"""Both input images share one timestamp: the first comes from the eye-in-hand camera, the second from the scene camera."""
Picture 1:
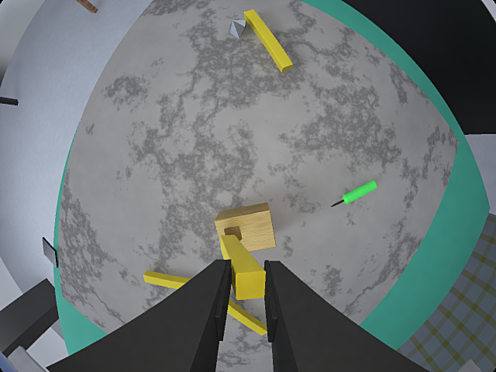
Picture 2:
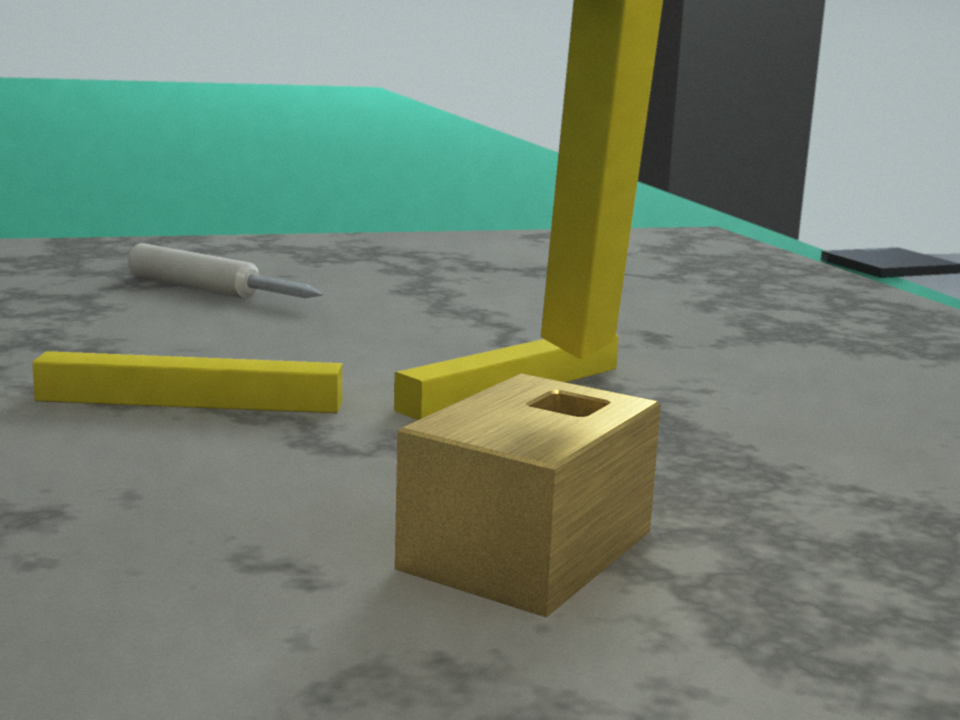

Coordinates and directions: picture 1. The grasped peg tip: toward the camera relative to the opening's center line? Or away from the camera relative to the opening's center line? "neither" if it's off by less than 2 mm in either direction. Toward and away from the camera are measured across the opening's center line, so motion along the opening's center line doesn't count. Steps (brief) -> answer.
Picture 1: tip at (227, 242), opening at (233, 234)
Picture 2: tip at (577, 337), opening at (568, 403)
Let g be the gap along the axis, d the offset away from picture 1's camera, and s the offset to the right in picture 1
s ≈ -2.6 mm
In picture 1 it looks 6.1 mm out along the axis: 0.4 g + 0.92 d + 0.02 s = 6.1
In picture 2 it looks 12.2 mm out along the axis: 0.95 g + 0.24 d - 0.19 s = 12.2
Solving: g = 11.9 mm, d = 1.5 mm
=> neither

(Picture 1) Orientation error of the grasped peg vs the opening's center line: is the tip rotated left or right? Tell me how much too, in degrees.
Left, 9 deg

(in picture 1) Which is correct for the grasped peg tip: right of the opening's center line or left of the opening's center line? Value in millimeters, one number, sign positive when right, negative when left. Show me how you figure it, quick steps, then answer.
Tip at (227, 242), opening at (233, 234)
Gap along the axis ≈ 11.9 mm
Pushed straight in, it lands at (229, 235)
Its miss has a component of 3.4 px left
Scale that way ≈ 1.31 px/mm
Offset = 3.4 / 1.31 = 2.6 mm
=> -2.6

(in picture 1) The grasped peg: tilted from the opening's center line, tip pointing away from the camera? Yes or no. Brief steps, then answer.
Tip at (227, 242)
50 mm back along its center line: (239, 264)
If it were straight, that would be at (216, 285)
The difference has a component of 22.9 px toward the camera
At about 1.69 px/mm, that's 22.9 / 1.69 = 13.6 mm
Its rear end leans asin(13.6 / 50) = 16° that way, so its tip points away from the camera
=> Yes

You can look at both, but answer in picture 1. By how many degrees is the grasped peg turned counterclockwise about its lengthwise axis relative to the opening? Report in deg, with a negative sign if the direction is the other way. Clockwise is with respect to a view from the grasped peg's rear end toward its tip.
-13

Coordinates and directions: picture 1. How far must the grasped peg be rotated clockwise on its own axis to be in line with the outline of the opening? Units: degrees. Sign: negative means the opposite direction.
-13
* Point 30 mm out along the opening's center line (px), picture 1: (229, 253)
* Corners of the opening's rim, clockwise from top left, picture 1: (224, 228), (239, 226), (242, 240), (227, 242)
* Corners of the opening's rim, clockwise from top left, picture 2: (525, 404), (555, 389), (610, 401), (582, 417)
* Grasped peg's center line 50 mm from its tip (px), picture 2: (608, 79)
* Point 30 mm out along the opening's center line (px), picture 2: (578, 243)
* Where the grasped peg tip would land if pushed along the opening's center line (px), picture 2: (574, 398)

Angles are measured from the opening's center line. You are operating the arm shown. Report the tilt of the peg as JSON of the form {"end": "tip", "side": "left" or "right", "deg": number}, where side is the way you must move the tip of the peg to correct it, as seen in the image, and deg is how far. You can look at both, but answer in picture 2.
{"end": "tip", "side": "right", "deg": 3}

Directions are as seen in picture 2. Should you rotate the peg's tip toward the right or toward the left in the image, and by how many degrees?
Toward the right, 3°

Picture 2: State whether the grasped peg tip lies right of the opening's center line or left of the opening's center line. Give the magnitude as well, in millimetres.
Right, 1.0 mm

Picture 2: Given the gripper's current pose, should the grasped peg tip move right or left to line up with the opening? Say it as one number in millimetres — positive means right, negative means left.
-1.0
